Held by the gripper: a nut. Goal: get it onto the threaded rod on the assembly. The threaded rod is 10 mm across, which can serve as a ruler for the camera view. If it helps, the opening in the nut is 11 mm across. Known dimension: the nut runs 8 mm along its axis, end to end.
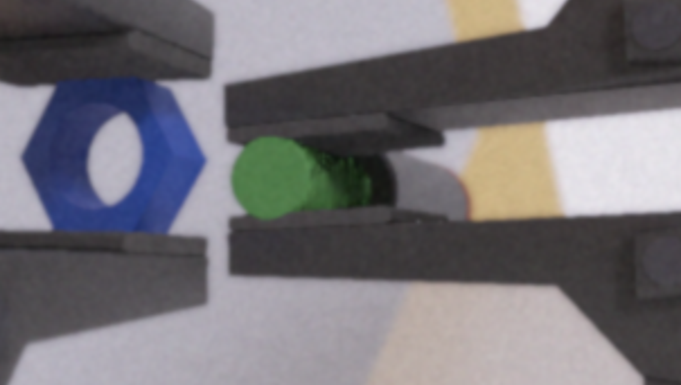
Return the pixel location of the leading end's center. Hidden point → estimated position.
(132,162)
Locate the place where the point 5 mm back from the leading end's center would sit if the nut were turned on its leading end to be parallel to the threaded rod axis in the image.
(112,158)
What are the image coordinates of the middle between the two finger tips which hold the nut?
(110,159)
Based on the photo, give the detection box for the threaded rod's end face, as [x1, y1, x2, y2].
[229, 136, 309, 219]
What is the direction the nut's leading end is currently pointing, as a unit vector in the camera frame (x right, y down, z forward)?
[0.48, 0.02, 0.88]
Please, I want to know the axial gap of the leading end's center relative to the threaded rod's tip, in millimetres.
11.5 mm
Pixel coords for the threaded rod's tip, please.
(268,178)
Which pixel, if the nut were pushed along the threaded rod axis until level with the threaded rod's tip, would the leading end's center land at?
(173,169)
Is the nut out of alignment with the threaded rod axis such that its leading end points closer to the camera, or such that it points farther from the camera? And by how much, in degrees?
Closer, 2.6°
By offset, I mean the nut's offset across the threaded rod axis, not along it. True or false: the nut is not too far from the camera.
False
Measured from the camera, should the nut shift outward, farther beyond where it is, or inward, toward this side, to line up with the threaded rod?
Inward
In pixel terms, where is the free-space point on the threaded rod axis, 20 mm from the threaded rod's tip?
(203,164)
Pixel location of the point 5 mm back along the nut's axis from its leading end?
(110,158)
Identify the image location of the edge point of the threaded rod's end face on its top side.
(277,136)
